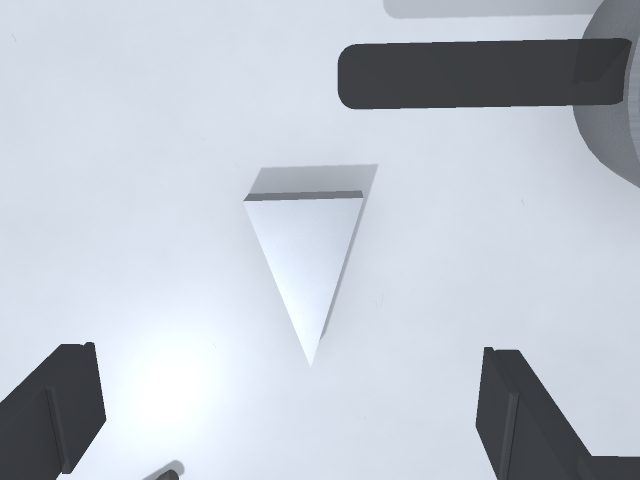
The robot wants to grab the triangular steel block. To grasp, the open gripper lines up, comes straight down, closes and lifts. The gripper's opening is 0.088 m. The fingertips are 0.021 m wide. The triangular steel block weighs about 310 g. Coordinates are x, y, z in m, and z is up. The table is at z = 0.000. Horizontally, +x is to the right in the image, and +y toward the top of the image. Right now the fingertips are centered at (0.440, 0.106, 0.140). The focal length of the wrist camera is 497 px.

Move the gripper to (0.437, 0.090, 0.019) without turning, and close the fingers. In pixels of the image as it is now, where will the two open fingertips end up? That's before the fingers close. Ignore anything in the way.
(211, 264) and (396, 265)

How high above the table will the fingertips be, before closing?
0.019 m

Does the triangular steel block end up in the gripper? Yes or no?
No

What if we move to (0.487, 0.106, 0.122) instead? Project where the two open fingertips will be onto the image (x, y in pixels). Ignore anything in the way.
(303, 344) and (637, 348)

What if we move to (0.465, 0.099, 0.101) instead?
(238, 330) and (522, 334)
